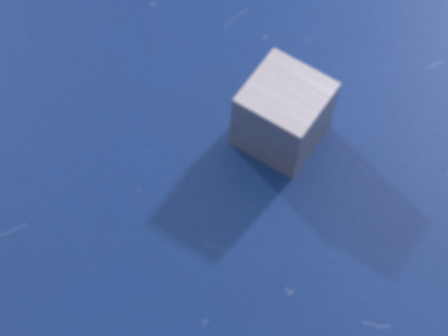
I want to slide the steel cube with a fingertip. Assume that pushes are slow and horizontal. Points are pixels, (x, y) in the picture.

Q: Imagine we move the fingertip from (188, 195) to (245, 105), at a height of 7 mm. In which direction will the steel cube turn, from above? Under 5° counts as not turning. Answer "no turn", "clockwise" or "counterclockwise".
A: clockwise
